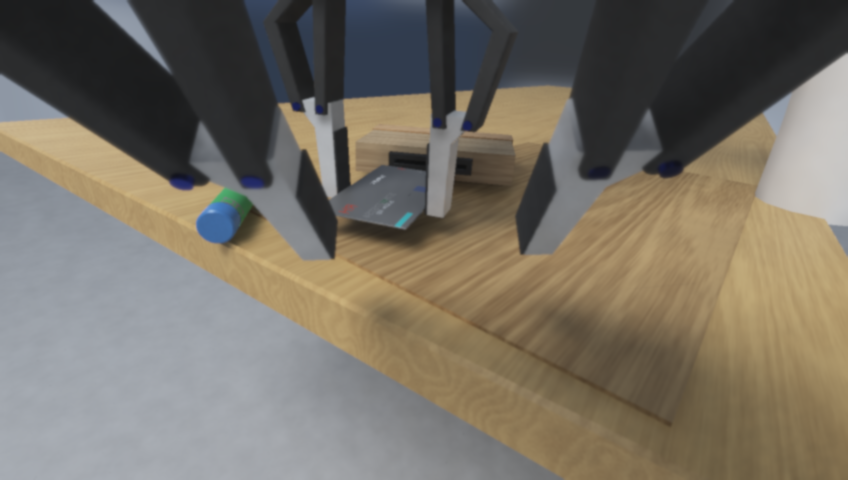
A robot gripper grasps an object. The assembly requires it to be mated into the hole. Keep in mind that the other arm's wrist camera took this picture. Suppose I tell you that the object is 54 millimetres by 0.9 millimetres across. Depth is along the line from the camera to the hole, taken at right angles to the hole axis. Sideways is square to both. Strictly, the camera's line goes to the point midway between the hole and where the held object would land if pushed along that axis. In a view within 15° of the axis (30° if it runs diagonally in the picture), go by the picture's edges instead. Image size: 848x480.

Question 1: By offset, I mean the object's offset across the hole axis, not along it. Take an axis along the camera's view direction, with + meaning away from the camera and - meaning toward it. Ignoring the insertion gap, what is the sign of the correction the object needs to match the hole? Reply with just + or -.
+

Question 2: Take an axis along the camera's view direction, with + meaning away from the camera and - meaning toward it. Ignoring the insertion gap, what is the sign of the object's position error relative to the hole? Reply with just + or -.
-

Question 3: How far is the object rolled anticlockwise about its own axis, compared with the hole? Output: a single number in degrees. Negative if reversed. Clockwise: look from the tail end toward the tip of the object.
0.6

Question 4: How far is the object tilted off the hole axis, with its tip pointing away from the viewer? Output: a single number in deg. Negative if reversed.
-9.2

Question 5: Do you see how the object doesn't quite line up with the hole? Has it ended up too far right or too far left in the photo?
It's ended up too far left.

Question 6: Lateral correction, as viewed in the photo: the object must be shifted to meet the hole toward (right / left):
Right

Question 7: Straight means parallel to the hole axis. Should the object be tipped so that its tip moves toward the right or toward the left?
Its tip should move toward the left.

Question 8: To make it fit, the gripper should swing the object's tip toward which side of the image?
Left
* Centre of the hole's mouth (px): [429, 164]
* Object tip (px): [417, 170]
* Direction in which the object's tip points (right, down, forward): [0.35, -0.44, 0.83]
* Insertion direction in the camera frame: [0.14, -0.40, 0.91]

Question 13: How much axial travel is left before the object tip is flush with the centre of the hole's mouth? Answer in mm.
Unclear at this size: probably 24 to 58 mm. A closer look would help.
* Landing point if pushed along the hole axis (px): [424, 158]
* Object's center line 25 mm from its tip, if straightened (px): [411, 180]
